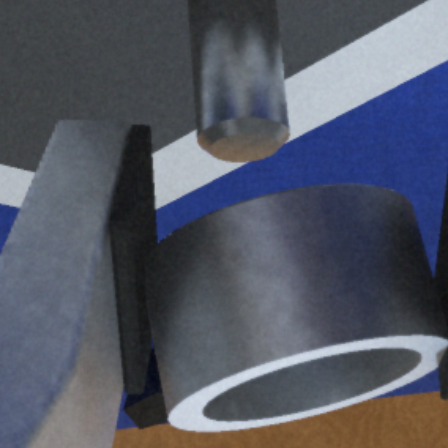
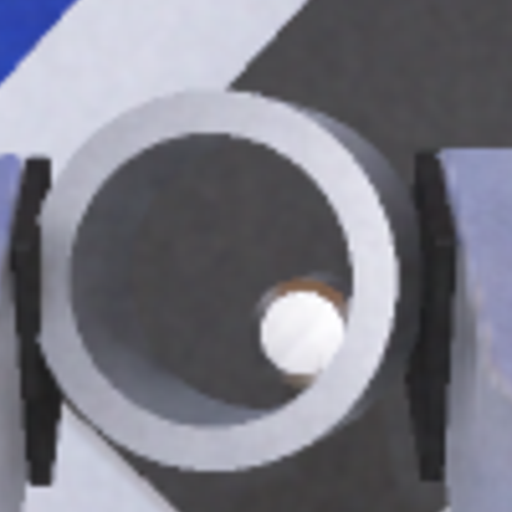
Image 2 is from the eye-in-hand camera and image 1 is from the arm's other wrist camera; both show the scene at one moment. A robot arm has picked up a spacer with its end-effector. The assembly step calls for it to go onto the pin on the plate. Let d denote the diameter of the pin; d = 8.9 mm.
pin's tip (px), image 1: (244, 148)
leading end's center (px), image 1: (279, 242)
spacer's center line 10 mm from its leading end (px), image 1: (302, 340)
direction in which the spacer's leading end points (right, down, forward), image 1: [-0.26, -0.89, 0.37]
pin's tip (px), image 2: (301, 333)
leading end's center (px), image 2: (258, 275)
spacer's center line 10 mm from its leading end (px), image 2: (224, 278)
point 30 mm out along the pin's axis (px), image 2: (259, 358)
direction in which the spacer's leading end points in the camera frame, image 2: [0.27, -0.02, 0.96]
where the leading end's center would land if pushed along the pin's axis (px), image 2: (269, 272)
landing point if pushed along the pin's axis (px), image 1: (272, 166)
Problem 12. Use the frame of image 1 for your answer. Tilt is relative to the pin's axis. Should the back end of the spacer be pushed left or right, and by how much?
Left, 8°
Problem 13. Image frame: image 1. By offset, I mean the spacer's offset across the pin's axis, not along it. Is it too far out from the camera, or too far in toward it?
Too far out from the camera, 5.0 mm.
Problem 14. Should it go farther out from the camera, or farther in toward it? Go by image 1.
Farther in toward the camera, 5.0 mm.
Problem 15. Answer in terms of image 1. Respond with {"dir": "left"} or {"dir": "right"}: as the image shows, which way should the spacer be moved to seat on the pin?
{"dir": "left"}
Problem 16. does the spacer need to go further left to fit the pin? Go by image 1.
yes
